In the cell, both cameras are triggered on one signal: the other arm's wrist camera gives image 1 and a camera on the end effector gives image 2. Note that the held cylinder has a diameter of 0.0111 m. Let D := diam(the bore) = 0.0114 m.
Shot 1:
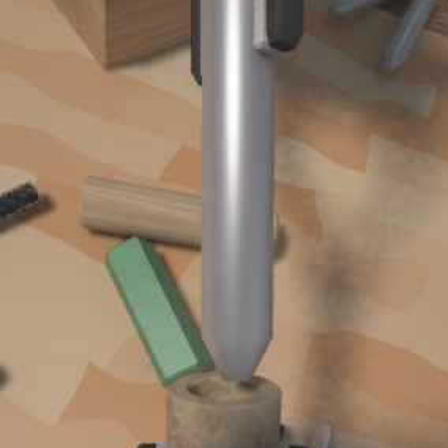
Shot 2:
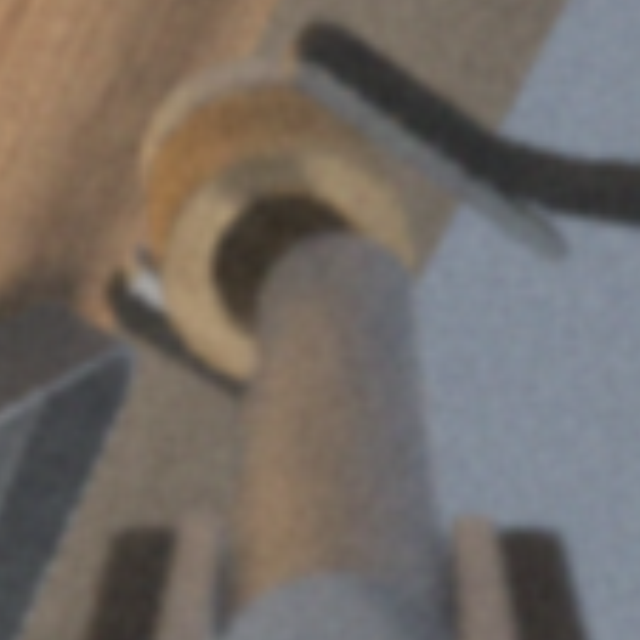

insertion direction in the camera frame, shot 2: [-0.20, -0.34, 0.92]
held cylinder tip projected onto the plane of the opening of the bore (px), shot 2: (336, 269)
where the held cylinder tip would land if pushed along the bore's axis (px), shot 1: (236, 393)
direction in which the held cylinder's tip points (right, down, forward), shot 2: [-0.04, -0.25, 0.97]
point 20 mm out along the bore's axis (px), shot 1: (227, 262)
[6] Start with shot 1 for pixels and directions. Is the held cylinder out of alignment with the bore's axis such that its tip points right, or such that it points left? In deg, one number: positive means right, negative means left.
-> 1
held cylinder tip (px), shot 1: (237, 380)
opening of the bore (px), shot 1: (224, 387)
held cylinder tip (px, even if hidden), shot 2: (340, 281)
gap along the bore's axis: 2.2 mm
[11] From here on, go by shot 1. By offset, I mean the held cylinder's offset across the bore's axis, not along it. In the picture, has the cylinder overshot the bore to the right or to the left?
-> It has overshot to the right.
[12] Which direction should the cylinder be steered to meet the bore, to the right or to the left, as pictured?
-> It should be steered to the left.
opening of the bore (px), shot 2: (288, 267)
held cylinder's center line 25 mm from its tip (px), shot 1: (237, 217)
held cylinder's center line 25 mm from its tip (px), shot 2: (339, 407)
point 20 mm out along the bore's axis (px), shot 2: (328, 388)
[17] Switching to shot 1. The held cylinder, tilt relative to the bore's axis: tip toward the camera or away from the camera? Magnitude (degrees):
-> toward, 10 deg
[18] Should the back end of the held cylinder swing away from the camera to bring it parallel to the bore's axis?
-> no
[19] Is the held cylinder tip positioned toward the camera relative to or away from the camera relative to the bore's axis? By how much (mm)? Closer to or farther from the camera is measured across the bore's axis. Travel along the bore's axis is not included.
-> toward, 3.0 mm
